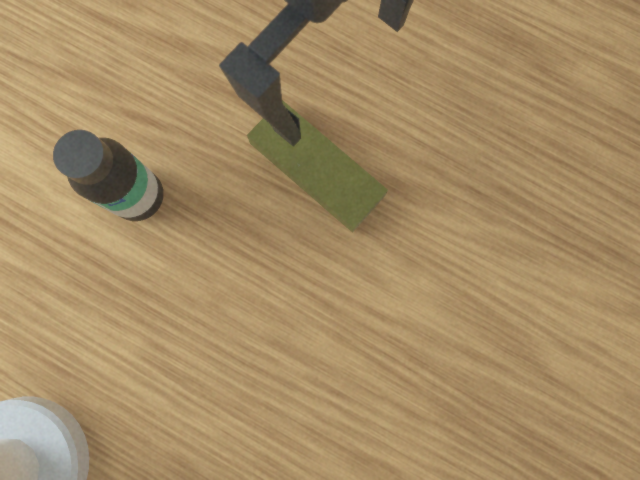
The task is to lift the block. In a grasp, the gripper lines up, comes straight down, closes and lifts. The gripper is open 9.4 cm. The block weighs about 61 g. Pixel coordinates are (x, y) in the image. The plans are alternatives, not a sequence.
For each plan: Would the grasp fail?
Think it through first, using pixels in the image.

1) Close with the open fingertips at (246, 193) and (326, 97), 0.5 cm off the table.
Way in: clear.
The fingers overlap it by 1.3 cm from their tips.
Width at the pads: 3.6 cm
Once gripped, the pads press on it head-on.
Weight: about 61 g
Center of mass: (316, 166), 2.8 cm horizontally from the middle of where it's gripped
The pads can hold that.
Answer: No

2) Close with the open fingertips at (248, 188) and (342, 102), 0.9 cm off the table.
Way in: clear.
The fingers overlap it by 0.9 cm from their tips.
Width at the pads: 3.6 cm
Once gripped, the pads press on it head-on.
Weight: about 61 g
Center of mass: (316, 166), 2.2 cm horizontally from the middle of where it's gripped
The pads can hold that.
Answer: No

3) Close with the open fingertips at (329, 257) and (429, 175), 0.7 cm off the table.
Way in: clear.
The fingers overlap it by 1.1 cm from their tips.
They meet a corner or a slope.
That's too steep for friction to hold.
Answer: Yes
